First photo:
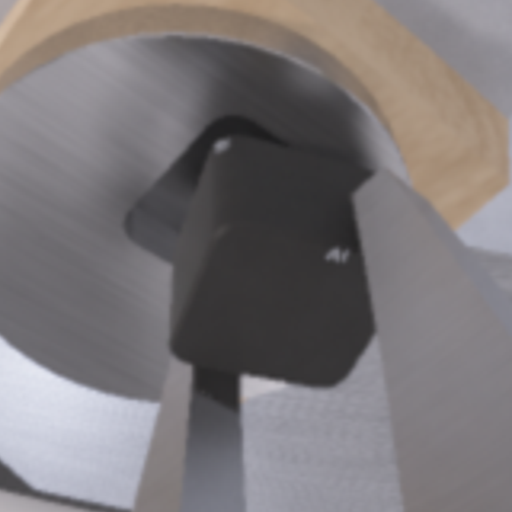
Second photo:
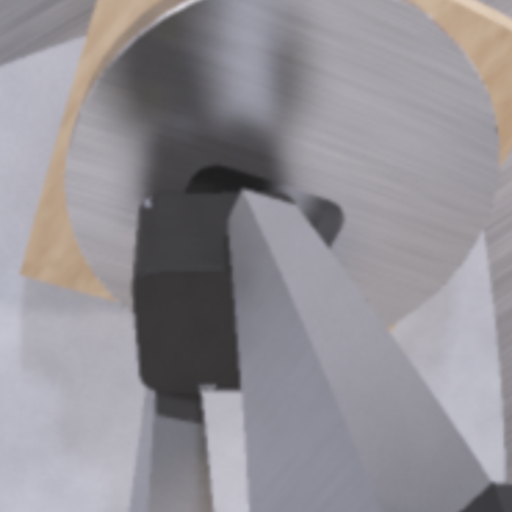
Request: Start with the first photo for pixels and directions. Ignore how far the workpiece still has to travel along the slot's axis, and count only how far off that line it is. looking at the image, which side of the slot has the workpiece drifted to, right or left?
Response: right
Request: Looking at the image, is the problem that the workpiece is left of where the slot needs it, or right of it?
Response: It's right of it.
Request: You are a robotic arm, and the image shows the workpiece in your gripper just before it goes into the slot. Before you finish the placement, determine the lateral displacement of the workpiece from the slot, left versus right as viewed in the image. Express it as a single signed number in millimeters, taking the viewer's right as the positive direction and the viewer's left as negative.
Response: +6 mm
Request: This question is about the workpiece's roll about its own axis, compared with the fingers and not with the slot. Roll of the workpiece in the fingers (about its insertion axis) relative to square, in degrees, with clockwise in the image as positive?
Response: -21°
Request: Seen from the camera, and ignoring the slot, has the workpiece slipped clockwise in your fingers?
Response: No
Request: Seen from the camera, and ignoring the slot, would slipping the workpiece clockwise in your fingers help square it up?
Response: Yes
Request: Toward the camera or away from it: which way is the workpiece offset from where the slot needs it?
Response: Away
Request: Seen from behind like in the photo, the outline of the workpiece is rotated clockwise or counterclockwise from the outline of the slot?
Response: counterclockwise
